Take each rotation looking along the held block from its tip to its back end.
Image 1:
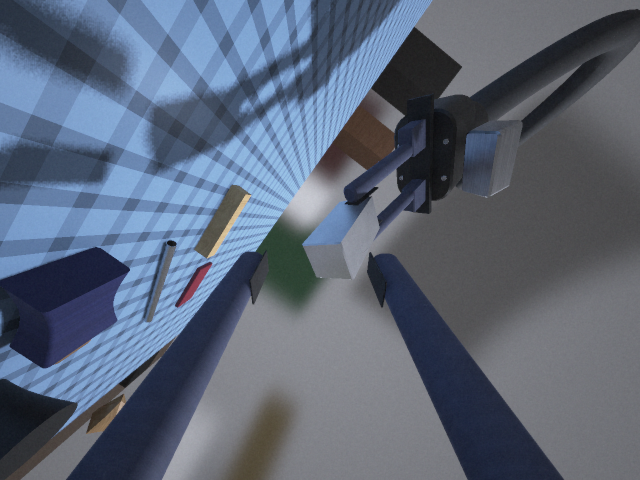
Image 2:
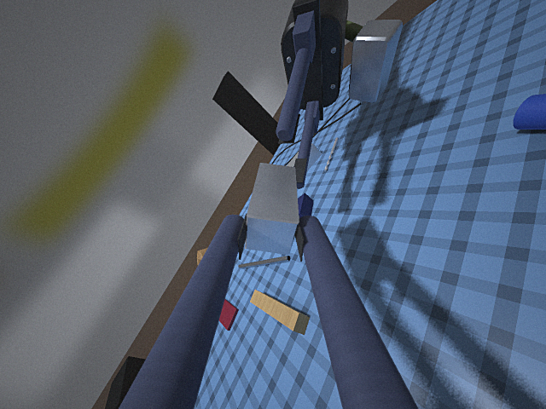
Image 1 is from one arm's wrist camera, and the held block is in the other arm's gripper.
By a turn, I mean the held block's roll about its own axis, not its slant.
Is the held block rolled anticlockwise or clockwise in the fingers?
anticlockwise
